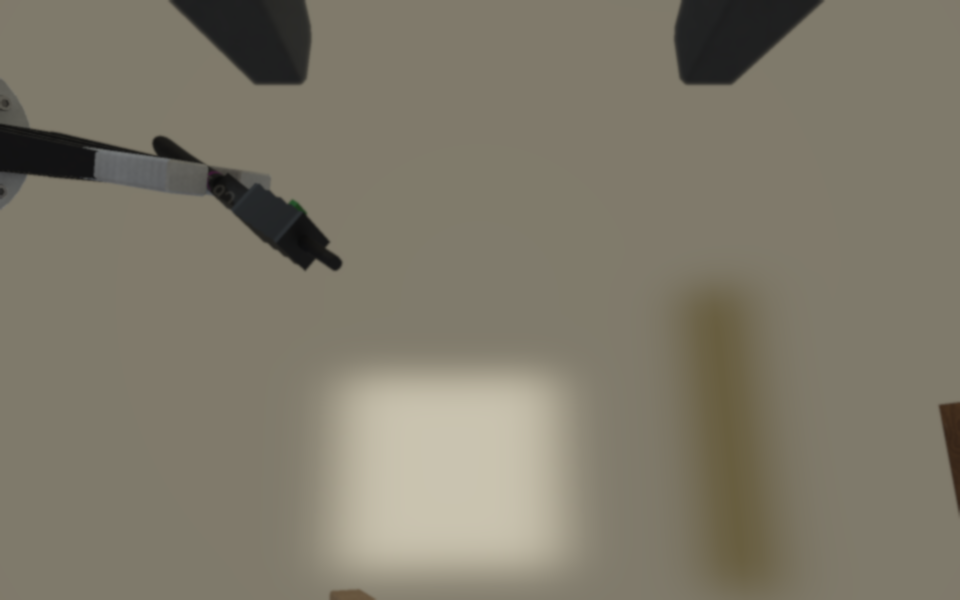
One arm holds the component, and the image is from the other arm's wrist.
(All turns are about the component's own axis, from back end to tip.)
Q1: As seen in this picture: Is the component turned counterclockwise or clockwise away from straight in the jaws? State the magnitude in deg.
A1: Clockwise, 30°

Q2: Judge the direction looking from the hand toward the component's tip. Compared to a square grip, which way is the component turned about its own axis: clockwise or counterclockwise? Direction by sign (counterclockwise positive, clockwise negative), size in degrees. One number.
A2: 30

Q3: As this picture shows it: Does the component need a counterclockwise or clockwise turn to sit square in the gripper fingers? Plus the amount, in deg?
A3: Counterclockwise, 30°

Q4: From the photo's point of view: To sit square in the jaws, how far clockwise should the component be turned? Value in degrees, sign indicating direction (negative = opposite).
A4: -30
